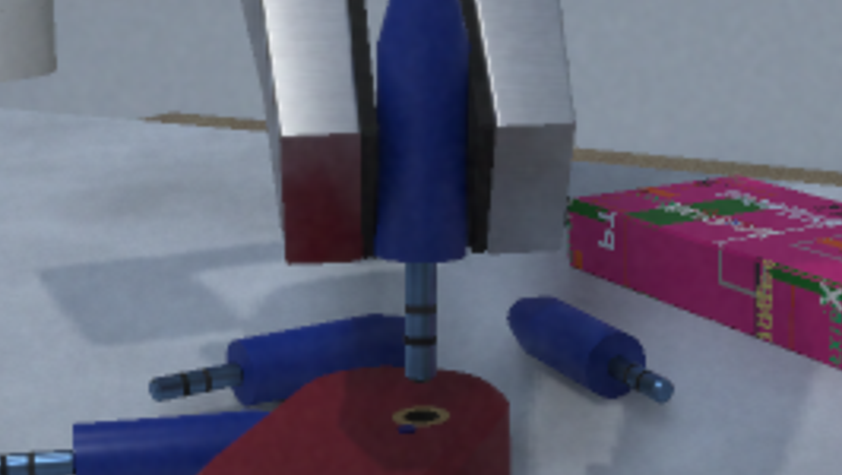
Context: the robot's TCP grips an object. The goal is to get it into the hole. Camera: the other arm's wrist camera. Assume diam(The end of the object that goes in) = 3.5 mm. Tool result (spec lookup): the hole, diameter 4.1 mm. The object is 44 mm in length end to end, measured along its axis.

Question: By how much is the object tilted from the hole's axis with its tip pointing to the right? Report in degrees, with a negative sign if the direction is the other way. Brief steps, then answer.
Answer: Tip at [420, 380]
30 mm back along its center line: [422, 109]
If it were straight, that would be at [410, 111]
The difference has a component of 11.8 px to the right
At about 9.31 px/mm, that's 11.8 / 9.31 = 1.3 mm
Its back end leans asin(1.3 / 30) = 2° that way, so its tip points to the left
Final answer: -2
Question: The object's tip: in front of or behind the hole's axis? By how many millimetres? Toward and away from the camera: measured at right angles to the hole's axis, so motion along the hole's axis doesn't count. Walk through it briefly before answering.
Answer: Tip at [420, 380], hole at [421, 416]
Gap along the axis ≈ 4.3 mm
Pushed straight in, it lands at [421, 416]
Its miss has a component of 0.2 px toward the viewer
Scale that way ≈ 2.94 px/mm
Offset = 0.2 / 2.94 = 0.1 mm
Final answer: In front, 0.1 mm
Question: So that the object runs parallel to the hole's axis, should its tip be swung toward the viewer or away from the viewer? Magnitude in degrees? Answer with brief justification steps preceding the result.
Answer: If it were straight, the object would be seen about 72° from end-on
It's seen about 76° from end-on
Its back end leans 76 - 72 = 4° away from the viewer, so its tip points toward the viewer
Final answer: Away, 4°
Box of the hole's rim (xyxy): [402, 410, 439, 422]
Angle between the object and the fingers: 53°
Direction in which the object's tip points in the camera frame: [-0.02, 0.99, 0.14]
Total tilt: 4°
